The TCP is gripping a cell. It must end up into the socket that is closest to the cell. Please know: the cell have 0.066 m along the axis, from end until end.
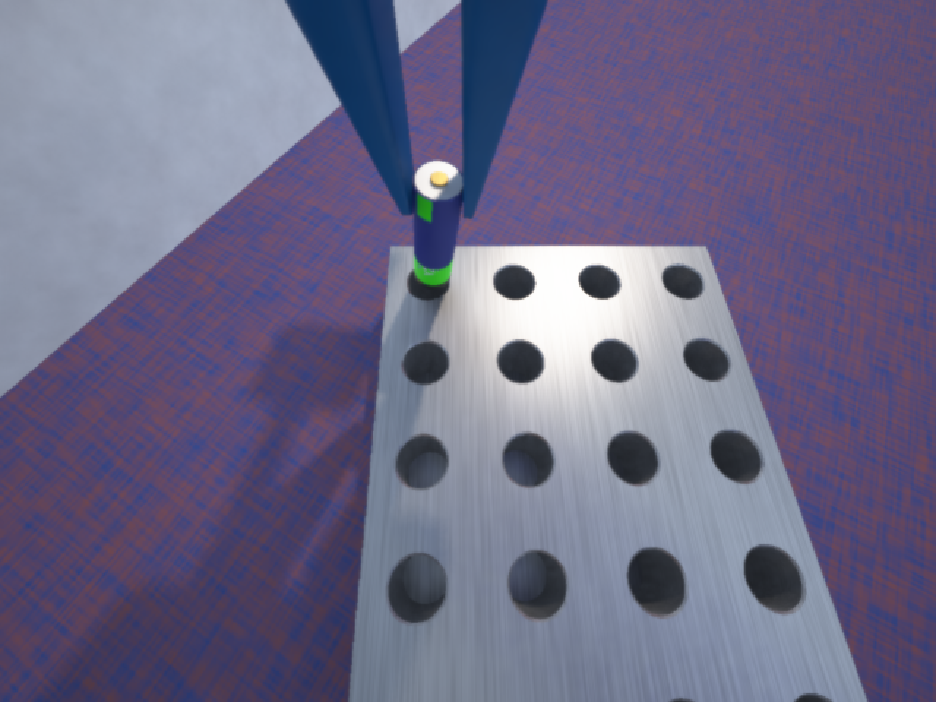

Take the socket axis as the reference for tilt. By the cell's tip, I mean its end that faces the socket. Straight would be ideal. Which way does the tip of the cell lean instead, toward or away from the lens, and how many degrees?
Away from the lens, 7°
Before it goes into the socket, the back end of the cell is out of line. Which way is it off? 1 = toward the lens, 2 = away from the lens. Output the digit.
1
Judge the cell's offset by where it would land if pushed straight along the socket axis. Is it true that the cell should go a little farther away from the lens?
No
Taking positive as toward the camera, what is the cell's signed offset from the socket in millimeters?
-1.8 mm
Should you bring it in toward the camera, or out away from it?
In toward the camera
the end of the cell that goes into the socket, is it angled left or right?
left
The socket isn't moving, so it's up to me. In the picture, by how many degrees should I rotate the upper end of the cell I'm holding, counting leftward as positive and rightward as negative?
5°
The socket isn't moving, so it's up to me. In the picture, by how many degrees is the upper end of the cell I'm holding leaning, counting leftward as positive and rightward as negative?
-5°
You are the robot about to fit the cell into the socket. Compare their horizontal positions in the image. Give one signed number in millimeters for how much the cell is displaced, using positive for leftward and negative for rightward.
-2.7 mm
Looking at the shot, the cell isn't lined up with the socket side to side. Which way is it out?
Right
